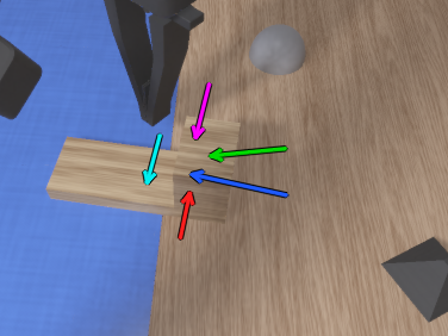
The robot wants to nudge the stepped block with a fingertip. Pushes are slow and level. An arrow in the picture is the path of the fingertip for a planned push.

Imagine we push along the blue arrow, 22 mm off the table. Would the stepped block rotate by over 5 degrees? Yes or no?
No
